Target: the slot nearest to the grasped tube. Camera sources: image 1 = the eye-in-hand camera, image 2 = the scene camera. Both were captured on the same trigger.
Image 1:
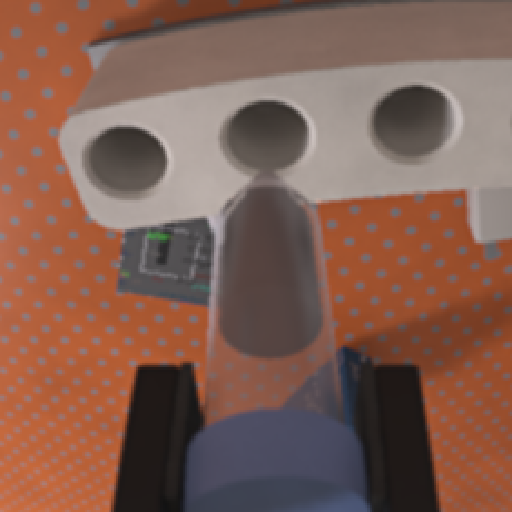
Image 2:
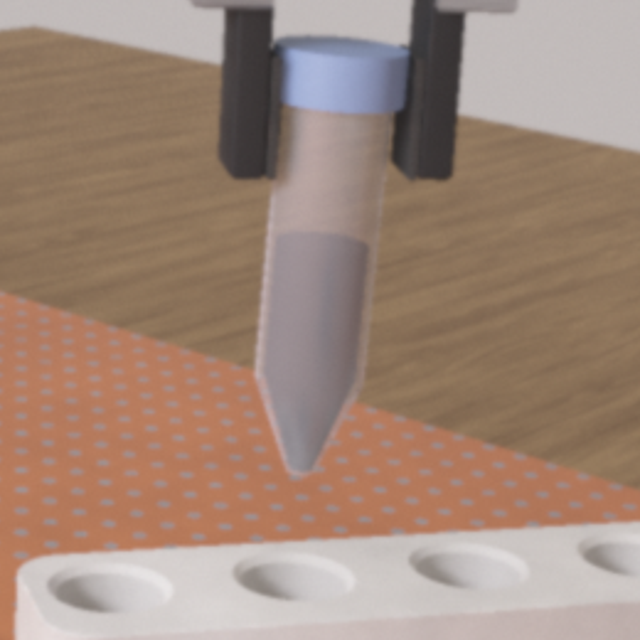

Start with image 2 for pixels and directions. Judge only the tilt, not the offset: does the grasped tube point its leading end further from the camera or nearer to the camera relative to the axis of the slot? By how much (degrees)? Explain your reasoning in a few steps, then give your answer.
If it were straight, the grasped tube would be seen about 70° from end-on
It's seen about 71° from end-on
Its rear end leans 71 - 70 = 1° further from the camera, so its leading end points nearer to the camera
Answer: 1 degree nearer
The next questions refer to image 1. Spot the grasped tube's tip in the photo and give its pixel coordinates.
(266, 180)
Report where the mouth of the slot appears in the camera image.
(268, 139)
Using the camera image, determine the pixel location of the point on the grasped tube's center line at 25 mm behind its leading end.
(268, 230)
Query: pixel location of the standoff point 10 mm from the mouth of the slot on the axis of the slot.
(267, 154)
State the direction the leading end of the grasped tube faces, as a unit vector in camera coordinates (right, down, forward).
[-0.04, -0.79, 0.61]
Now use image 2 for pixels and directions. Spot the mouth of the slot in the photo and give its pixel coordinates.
(293, 576)
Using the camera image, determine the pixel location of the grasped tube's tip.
(299, 471)
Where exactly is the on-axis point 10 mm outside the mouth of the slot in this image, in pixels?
(296, 539)
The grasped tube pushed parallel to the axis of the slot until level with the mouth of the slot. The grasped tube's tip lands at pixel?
(292, 573)
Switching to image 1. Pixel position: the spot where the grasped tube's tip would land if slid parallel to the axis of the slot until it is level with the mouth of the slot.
(267, 135)
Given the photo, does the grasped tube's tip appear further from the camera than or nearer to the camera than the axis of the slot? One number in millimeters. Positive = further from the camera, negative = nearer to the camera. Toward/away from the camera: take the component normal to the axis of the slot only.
-1.8
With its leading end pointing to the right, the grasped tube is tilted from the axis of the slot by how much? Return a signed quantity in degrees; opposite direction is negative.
-1
